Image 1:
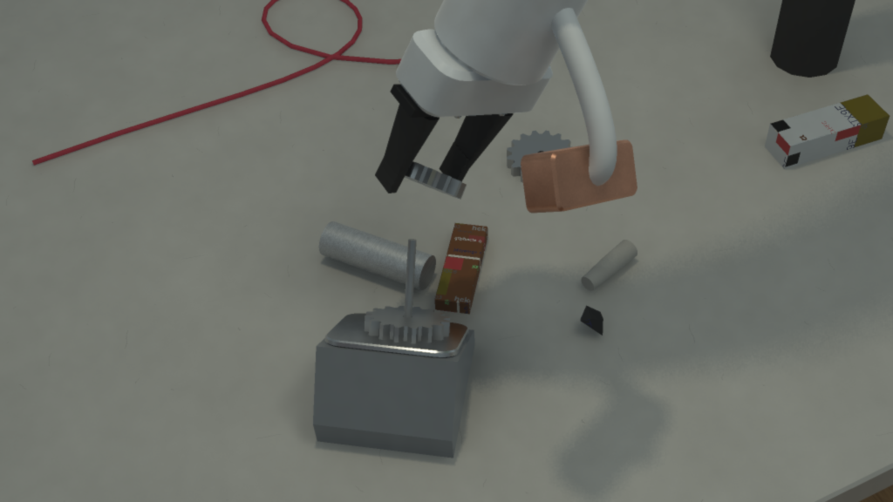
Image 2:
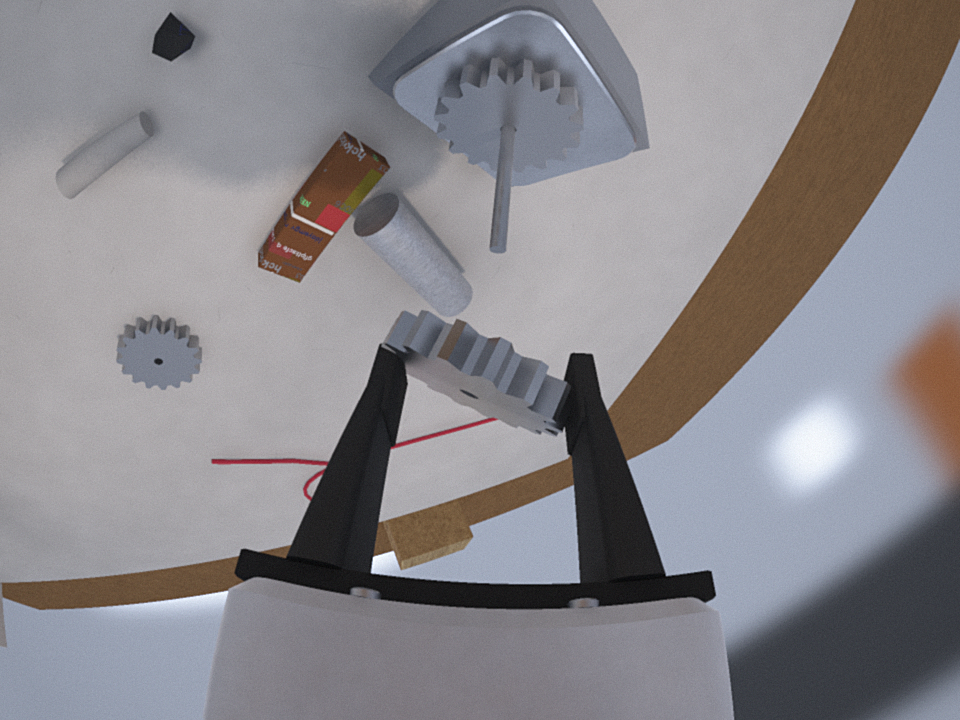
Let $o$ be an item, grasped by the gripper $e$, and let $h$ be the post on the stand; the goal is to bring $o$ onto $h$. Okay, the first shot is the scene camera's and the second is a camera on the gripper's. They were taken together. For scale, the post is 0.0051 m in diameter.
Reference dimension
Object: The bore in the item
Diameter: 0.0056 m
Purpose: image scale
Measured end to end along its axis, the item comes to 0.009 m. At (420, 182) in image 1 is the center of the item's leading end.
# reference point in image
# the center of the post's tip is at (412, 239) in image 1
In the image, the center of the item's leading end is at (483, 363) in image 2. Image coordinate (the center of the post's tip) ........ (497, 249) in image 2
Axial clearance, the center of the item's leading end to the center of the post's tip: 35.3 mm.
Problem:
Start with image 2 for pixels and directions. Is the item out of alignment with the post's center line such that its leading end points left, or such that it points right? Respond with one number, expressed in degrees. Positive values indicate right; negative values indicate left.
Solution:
20
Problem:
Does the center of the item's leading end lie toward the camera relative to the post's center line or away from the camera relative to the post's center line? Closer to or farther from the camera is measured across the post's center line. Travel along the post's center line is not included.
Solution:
Toward
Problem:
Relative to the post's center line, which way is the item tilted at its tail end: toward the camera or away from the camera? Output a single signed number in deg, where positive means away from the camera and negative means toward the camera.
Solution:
-6
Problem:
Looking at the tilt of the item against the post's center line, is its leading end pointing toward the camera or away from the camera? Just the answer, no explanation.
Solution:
Away
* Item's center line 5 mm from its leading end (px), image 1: (423, 175)
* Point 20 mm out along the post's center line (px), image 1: (414, 207)
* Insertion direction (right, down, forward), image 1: [-0.06, 0.98, 0.20]
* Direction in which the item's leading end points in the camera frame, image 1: [-0.38, 0.93, 0.02]
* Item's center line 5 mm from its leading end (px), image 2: (476, 379)
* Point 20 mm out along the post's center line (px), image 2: (492, 313)
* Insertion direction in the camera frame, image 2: [0.08, -0.98, 0.20]
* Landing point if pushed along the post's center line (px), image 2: (494, 244)
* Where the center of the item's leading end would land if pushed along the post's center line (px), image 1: (417, 240)
